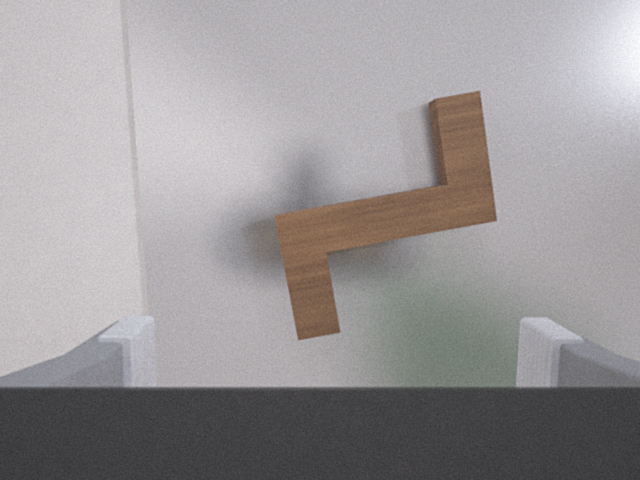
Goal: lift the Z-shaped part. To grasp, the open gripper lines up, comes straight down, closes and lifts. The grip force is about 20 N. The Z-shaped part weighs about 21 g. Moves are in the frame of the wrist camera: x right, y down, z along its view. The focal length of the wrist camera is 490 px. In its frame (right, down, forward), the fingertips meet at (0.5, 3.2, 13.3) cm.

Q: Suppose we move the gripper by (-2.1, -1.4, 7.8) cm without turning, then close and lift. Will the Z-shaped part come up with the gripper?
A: Yes.

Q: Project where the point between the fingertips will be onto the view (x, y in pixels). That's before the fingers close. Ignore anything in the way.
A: (283, 282)

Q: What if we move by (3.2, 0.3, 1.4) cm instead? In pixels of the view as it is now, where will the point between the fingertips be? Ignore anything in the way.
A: (443, 356)

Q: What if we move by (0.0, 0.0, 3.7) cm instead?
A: (334, 332)

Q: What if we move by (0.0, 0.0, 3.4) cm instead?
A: (334, 333)

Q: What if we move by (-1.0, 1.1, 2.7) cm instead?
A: (303, 371)

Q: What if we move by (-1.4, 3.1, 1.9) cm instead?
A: (290, 444)

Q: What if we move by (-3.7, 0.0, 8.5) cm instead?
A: (248, 311)

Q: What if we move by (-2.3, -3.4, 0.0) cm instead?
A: (252, 232)

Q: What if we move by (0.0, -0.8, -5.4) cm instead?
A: (351, 389)
